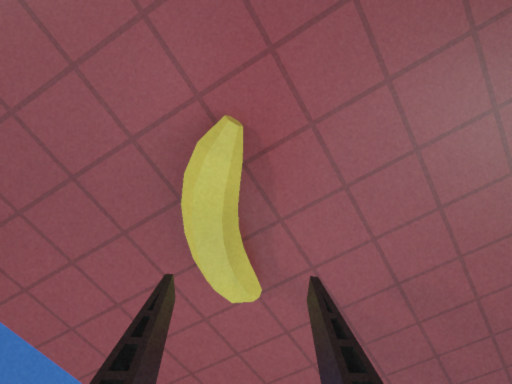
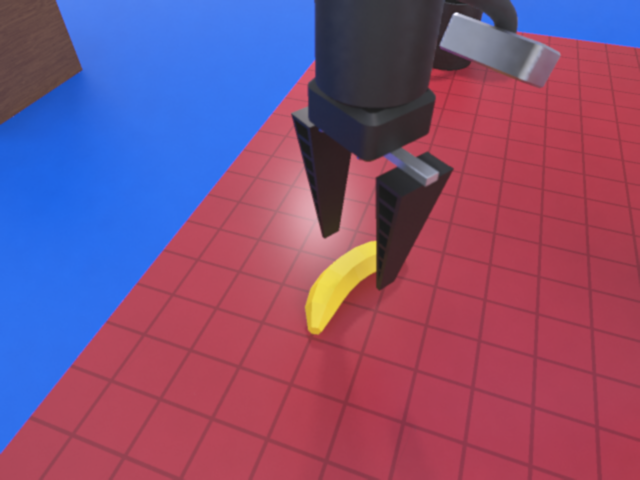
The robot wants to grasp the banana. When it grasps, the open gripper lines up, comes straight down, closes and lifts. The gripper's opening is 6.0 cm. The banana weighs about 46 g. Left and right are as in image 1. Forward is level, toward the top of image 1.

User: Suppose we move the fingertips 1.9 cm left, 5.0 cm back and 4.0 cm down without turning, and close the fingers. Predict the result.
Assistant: It slips out as the fingers close.

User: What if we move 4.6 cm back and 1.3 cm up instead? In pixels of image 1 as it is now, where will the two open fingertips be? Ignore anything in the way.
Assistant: (179, 381) and (305, 381)

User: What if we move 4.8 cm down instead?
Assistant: (190, 228) and (294, 231)

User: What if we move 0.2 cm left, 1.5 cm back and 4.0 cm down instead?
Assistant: (188, 258) and (292, 260)

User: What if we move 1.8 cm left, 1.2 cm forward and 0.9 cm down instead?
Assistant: (136, 251) and (268, 254)

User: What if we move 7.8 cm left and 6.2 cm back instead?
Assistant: (37, 380) and (153, 381)

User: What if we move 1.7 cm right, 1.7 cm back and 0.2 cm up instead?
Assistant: (213, 317) and (341, 318)

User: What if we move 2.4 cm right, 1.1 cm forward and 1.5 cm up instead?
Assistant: (225, 290) and (376, 292)
